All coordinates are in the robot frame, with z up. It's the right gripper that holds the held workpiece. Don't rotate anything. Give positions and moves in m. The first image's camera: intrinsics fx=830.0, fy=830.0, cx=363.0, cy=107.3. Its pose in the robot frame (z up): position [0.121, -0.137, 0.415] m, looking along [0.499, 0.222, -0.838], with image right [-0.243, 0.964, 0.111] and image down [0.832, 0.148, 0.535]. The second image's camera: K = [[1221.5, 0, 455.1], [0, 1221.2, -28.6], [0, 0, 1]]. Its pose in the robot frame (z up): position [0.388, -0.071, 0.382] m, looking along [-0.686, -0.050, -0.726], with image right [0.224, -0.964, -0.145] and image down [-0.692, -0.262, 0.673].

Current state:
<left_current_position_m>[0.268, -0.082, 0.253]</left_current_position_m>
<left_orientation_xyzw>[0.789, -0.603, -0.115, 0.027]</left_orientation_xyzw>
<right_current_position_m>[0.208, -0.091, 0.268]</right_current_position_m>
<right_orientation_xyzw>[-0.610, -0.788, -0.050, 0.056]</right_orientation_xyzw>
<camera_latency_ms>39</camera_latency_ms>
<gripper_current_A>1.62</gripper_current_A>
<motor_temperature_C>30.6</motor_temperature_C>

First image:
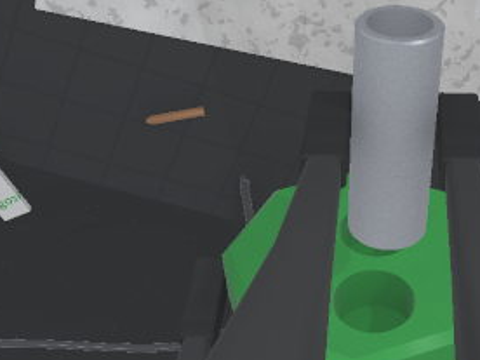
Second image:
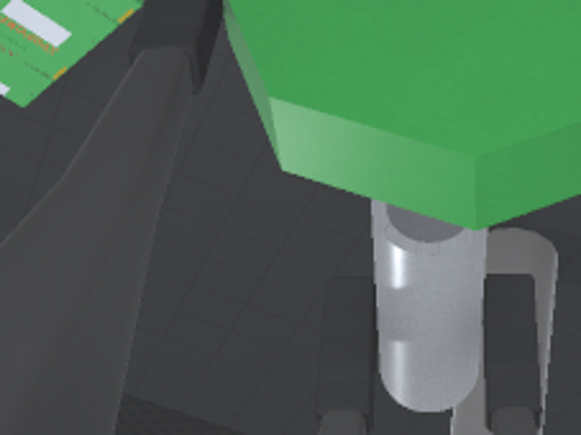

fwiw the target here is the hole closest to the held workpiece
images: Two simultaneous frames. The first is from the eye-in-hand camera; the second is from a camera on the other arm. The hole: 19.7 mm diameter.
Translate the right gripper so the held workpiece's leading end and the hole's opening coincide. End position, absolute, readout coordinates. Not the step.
[0.230, -0.089, 0.270]
